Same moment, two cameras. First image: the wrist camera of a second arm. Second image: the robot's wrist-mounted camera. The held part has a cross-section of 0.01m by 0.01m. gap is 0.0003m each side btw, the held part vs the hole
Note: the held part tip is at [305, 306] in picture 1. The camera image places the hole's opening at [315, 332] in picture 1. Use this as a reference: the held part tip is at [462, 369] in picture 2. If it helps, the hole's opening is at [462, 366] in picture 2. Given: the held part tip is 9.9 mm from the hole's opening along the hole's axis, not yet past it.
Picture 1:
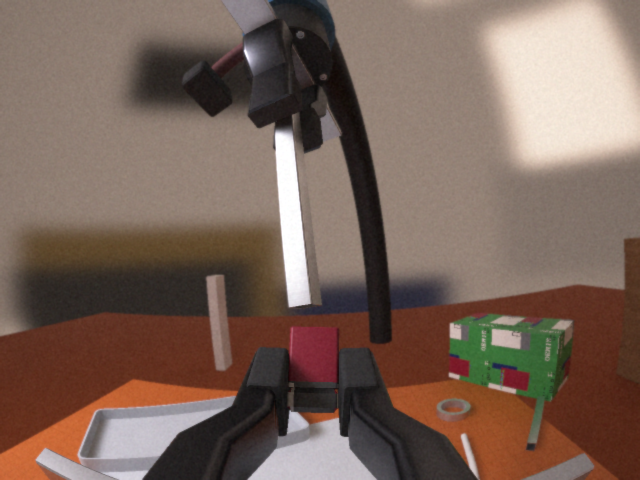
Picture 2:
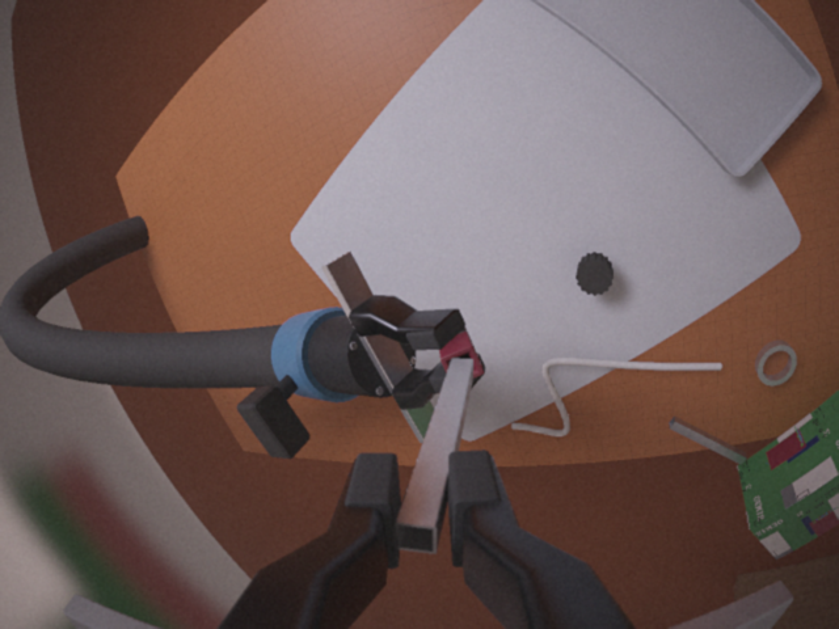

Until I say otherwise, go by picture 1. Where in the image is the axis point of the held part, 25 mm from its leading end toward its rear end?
[298, 244]
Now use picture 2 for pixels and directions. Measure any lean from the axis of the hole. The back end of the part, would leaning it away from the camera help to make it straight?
Yes
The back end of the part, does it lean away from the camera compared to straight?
No
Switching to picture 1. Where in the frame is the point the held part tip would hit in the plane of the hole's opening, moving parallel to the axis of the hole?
[304, 331]
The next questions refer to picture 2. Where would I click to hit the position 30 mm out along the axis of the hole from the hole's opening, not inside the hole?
[471, 398]
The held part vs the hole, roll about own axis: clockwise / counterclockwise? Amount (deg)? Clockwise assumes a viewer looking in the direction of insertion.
22 deg clockwise
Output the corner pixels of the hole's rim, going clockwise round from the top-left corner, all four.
[448, 361], [468, 353], [476, 371], [456, 379]
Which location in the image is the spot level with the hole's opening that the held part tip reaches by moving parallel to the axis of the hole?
[459, 359]
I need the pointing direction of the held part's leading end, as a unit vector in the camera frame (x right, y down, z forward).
[0.20, -0.27, 0.94]
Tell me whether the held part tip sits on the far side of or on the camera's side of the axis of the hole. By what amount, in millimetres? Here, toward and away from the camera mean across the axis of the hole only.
4.1 mm to the camera's side
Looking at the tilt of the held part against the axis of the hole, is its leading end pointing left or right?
right
